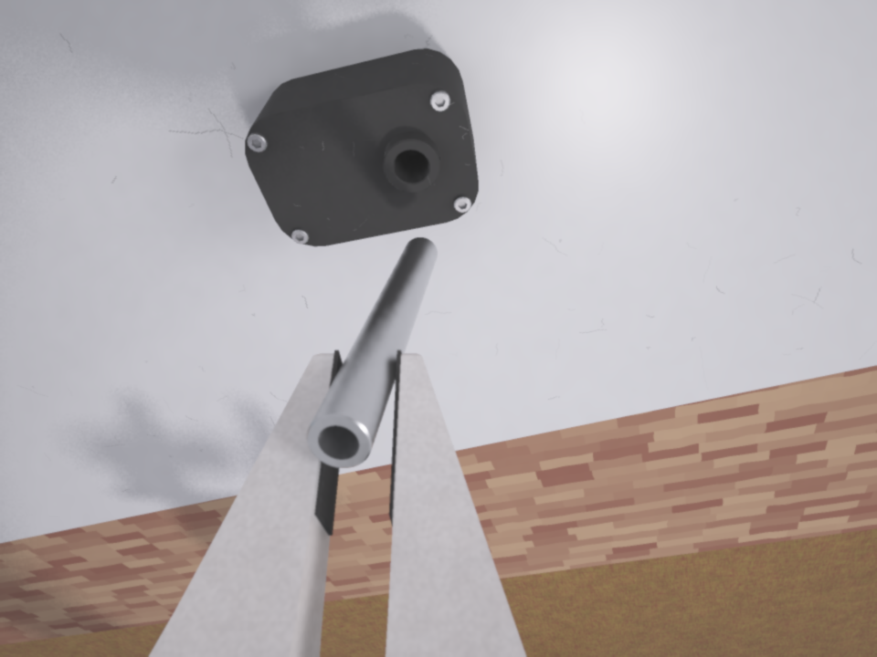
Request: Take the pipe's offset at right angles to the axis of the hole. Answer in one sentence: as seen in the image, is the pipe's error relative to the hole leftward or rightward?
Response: Its error is rightward.

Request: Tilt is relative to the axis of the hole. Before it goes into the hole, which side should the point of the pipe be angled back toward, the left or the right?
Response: It should be angled back toward the left.

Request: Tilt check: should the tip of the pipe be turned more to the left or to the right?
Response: left

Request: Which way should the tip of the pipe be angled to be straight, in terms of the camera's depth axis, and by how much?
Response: Toward the camera, 16°

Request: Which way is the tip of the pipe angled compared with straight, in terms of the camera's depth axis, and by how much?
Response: Away from the camera, 16°

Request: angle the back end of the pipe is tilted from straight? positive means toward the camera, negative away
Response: +16°

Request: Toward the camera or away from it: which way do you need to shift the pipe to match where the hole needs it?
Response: Toward

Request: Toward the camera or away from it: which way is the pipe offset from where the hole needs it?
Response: Away
